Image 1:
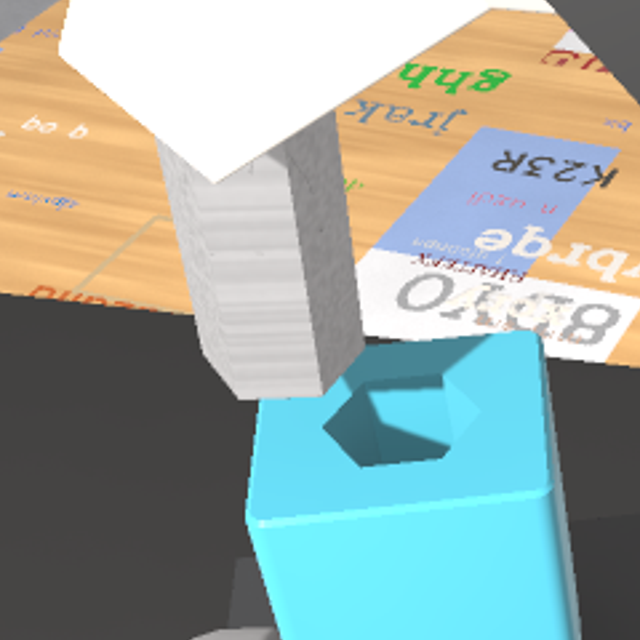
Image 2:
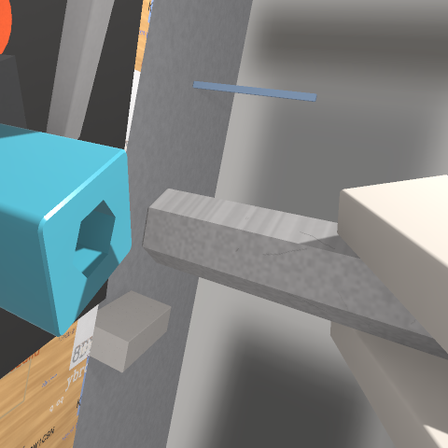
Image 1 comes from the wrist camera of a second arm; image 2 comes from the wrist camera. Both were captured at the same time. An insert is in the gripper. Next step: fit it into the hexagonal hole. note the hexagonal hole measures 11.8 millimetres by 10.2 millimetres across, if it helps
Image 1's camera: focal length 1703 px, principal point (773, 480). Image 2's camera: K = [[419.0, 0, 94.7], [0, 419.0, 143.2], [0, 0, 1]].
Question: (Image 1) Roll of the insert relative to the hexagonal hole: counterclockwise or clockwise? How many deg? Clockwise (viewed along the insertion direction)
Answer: 0.0°
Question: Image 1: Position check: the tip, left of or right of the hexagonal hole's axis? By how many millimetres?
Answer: left, 7.1 mm
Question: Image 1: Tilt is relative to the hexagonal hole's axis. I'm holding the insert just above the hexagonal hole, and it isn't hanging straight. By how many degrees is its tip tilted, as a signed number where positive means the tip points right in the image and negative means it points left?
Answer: -3.6°
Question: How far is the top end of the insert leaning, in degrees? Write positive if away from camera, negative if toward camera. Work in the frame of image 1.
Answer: -6.8°
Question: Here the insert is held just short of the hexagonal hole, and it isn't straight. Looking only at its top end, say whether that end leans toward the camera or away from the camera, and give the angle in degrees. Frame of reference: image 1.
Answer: Toward the camera, 6.8°
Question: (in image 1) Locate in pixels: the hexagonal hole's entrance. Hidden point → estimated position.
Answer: (401, 419)
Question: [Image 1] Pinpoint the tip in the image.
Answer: (285, 354)
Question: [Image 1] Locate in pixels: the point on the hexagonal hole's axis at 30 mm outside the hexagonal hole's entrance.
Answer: (325, 52)
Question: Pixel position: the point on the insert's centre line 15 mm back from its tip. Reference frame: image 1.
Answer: (255, 185)
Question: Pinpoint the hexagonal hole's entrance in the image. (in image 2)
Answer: (95, 239)
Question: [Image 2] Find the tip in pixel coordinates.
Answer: (160, 224)
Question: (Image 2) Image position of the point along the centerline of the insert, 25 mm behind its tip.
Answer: (352, 276)
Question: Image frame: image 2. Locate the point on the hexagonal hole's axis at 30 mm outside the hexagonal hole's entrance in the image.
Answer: (324, 319)
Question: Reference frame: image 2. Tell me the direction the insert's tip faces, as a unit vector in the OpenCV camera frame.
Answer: [-0.78, -0.12, 0.61]
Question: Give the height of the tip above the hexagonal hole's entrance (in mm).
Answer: 7.0 mm
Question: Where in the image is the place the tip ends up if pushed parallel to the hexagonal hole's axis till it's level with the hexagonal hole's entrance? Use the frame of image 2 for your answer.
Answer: (119, 212)
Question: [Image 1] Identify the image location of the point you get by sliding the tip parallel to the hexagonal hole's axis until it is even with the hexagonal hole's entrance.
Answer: (305, 429)
